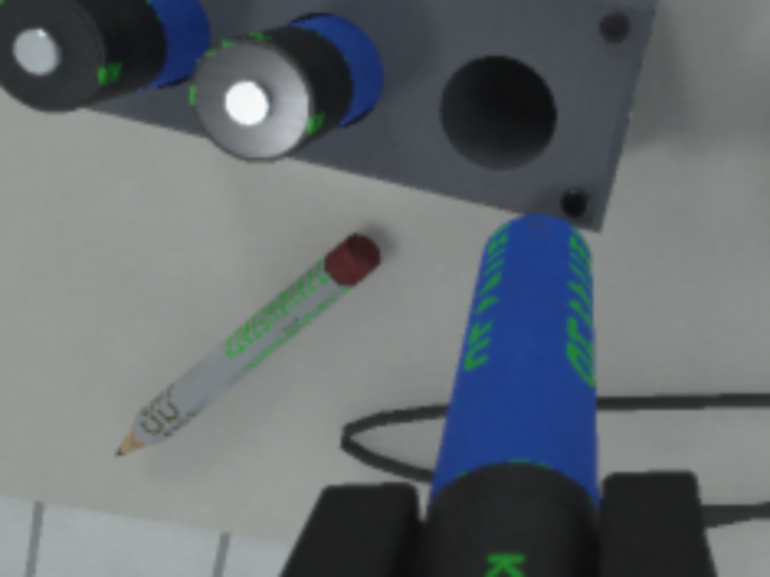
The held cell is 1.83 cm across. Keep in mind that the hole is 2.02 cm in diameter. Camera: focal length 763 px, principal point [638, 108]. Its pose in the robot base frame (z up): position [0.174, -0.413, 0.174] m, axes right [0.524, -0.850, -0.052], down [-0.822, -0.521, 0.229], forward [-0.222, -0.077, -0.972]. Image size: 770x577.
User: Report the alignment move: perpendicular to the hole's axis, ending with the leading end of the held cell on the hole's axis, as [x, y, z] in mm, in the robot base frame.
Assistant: [16.2, 18.7, 0.0]

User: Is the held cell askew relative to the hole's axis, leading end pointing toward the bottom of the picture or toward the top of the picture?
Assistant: up

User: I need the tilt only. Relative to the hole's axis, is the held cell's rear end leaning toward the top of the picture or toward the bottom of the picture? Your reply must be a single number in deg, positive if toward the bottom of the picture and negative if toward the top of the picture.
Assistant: 7

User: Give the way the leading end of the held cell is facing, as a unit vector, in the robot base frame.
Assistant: [0.04, 0.17, -0.98]

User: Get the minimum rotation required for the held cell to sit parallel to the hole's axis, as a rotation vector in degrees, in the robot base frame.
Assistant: [-10, 2, 0]

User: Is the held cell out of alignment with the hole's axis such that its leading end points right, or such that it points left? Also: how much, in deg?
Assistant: left, 7°

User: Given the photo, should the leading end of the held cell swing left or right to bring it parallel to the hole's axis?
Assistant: right

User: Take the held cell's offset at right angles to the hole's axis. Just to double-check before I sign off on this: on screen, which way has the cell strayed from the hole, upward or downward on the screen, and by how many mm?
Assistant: Downward, 23.6 mm

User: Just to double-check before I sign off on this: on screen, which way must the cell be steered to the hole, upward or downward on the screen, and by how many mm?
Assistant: Upward, 23.6 mm

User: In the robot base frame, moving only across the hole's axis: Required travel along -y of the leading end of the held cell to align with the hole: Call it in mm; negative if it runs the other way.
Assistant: -18.7

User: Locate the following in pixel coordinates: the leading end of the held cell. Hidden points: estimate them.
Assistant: [537, 262]

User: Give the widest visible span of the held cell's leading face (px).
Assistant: 110 px

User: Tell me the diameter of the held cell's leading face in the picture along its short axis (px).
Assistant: 94 px

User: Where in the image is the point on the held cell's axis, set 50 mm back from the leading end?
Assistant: [513, 515]

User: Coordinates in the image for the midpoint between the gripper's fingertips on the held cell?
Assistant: [514, 531]

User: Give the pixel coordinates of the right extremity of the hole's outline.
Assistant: [556, 114]

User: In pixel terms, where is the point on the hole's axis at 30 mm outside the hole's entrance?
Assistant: [445, 167]

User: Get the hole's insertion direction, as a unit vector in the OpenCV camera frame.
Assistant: [0.05, -0.23, 0.97]

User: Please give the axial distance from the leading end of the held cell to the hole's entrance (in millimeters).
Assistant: 7.7 mm

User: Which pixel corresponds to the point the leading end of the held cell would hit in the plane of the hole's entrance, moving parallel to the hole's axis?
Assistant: [545, 243]
